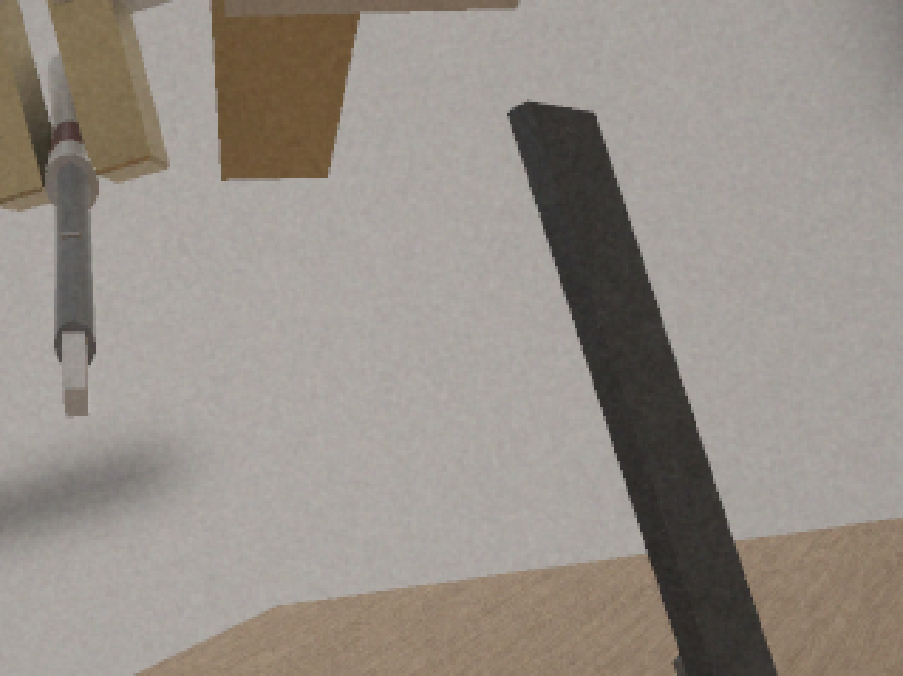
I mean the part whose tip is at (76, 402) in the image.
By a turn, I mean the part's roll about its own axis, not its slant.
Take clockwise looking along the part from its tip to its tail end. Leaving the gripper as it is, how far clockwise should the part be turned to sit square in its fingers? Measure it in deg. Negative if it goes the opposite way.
-21

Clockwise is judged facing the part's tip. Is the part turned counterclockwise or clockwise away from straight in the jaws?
clockwise
